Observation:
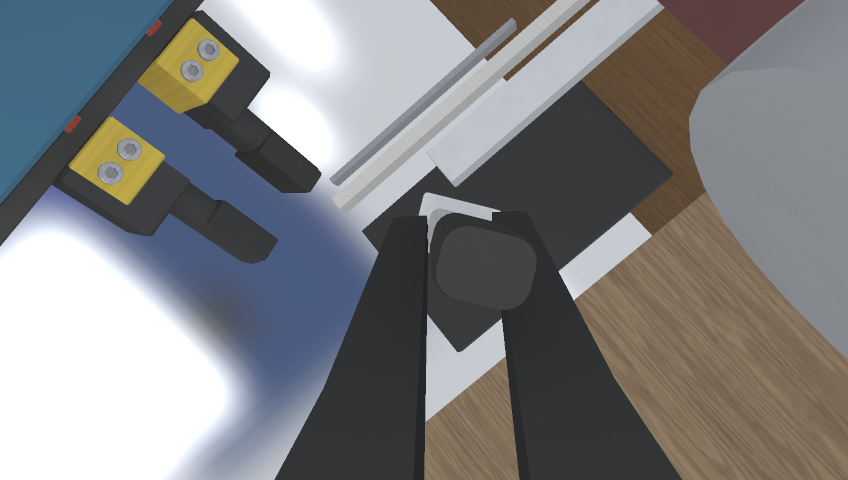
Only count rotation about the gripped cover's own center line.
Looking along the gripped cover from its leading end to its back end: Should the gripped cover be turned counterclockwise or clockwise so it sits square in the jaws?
Clockwise
